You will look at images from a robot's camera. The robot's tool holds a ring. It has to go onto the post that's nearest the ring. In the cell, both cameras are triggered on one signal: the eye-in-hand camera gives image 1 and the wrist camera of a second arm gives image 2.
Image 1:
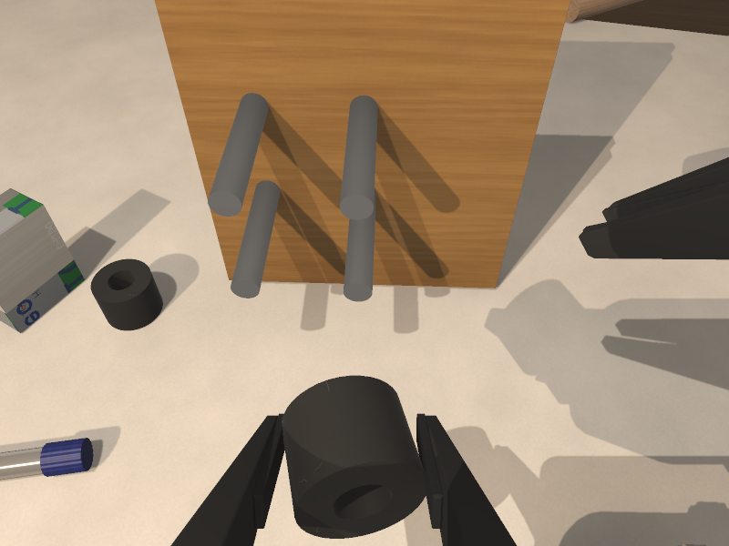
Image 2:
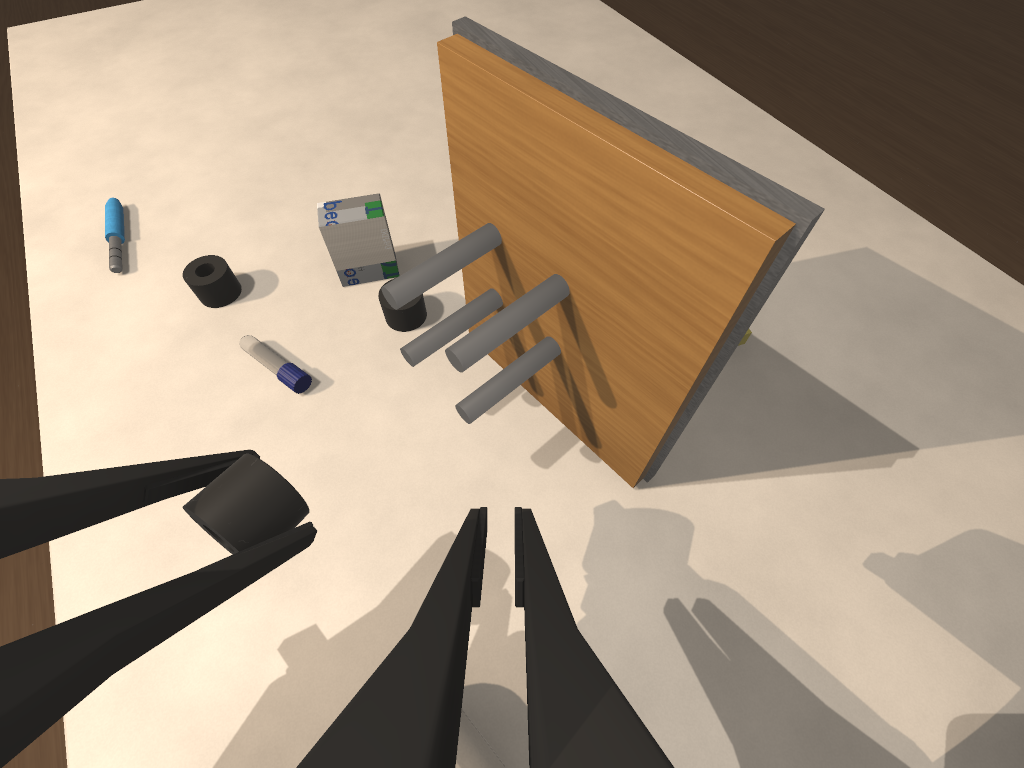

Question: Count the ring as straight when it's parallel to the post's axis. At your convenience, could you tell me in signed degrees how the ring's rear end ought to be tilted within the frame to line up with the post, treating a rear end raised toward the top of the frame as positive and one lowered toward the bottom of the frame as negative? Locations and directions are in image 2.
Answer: +8°
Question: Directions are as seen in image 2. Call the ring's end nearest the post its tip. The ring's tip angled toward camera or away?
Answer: away
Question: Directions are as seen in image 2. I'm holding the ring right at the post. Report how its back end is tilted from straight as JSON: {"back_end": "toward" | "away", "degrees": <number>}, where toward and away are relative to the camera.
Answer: {"back_end": "toward", "degrees": 16}
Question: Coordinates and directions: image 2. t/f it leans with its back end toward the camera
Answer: true
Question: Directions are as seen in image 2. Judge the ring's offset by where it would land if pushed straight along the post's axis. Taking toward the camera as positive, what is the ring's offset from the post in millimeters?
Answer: 1 mm
